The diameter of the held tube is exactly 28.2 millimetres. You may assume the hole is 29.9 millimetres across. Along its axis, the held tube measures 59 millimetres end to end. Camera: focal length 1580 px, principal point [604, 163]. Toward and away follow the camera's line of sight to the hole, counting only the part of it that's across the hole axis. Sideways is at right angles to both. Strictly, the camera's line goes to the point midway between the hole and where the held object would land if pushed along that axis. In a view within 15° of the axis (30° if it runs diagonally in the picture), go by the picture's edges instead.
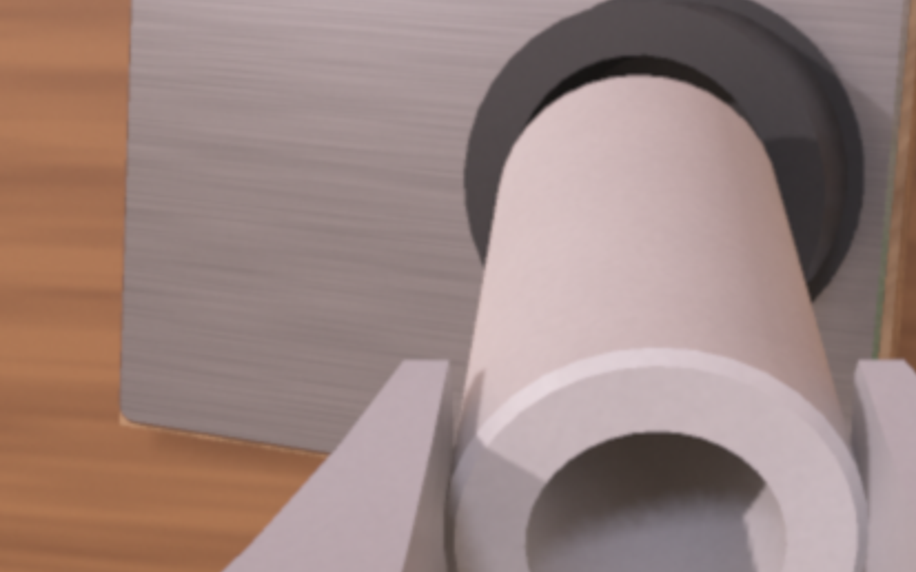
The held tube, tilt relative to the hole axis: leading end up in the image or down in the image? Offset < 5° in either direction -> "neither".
up
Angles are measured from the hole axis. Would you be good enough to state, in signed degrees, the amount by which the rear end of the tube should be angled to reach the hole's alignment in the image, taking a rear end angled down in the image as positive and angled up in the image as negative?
-20°
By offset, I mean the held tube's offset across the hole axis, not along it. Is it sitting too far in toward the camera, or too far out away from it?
Too far in toward the camera
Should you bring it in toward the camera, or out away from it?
Out away from it
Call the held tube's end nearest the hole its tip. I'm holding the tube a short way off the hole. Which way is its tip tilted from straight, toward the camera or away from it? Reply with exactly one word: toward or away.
away
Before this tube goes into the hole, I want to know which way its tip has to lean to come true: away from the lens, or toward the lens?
Toward the lens
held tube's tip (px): [638, 210]
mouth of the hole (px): [638, 189]
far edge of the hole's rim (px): [524, 242]
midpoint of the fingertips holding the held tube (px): [652, 460]
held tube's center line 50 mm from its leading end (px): [652, 474]
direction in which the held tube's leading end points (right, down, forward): [0.00, -0.35, 0.94]
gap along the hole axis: 16.3 mm
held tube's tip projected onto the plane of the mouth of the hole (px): [676, 191]
